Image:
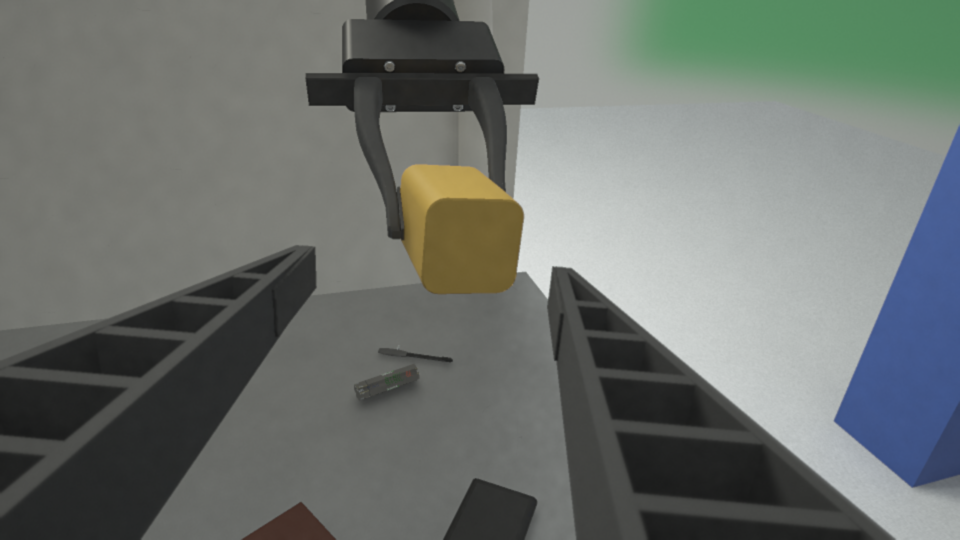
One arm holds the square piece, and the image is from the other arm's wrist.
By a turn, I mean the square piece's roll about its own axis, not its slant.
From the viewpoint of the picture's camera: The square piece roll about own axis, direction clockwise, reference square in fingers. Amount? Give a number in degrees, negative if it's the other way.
5
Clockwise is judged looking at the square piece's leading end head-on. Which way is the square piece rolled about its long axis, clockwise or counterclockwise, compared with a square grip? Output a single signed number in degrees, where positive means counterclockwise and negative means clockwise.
-5
